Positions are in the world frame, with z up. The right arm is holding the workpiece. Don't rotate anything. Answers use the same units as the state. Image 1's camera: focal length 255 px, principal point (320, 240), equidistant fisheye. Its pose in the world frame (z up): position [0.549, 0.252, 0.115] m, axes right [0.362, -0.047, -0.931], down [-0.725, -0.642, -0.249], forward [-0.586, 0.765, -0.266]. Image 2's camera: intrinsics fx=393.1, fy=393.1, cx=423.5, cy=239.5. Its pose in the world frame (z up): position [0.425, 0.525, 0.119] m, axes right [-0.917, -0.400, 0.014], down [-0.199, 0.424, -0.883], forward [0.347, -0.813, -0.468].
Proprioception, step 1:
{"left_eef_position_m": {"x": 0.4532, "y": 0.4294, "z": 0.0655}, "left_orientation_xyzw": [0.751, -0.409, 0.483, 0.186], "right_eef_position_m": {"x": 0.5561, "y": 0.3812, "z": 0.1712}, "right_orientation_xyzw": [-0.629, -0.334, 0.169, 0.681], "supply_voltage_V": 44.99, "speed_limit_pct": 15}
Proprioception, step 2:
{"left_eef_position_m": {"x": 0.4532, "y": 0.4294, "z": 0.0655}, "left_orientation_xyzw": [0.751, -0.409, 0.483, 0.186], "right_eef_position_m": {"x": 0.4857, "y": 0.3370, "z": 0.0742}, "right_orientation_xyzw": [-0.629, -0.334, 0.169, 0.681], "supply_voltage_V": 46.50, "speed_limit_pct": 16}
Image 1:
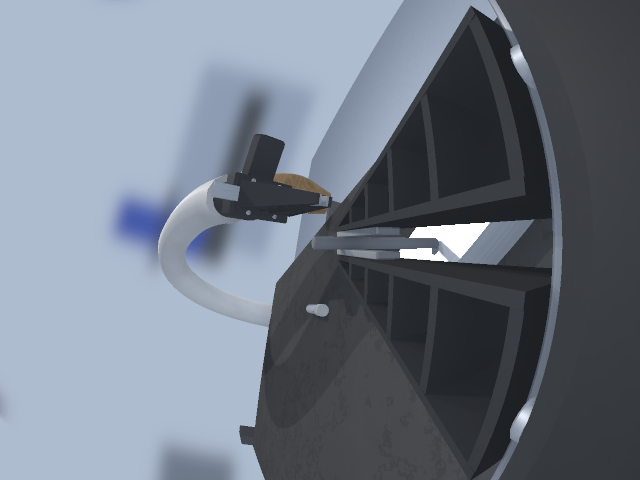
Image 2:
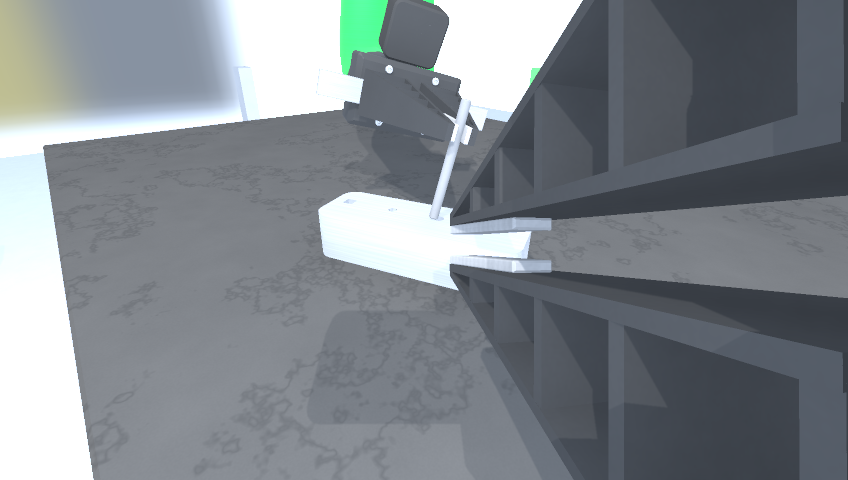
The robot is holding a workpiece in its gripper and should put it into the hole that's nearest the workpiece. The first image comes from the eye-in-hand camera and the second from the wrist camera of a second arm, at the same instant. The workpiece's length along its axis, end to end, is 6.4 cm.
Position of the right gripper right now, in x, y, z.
{"x": 0.4857, "y": 0.3370, "z": 0.0742}

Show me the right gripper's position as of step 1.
{"x": 0.5561, "y": 0.3812, "z": 0.1712}

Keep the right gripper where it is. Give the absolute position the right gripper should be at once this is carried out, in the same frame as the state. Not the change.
{"x": 0.4857, "y": 0.3370, "z": 0.0742}
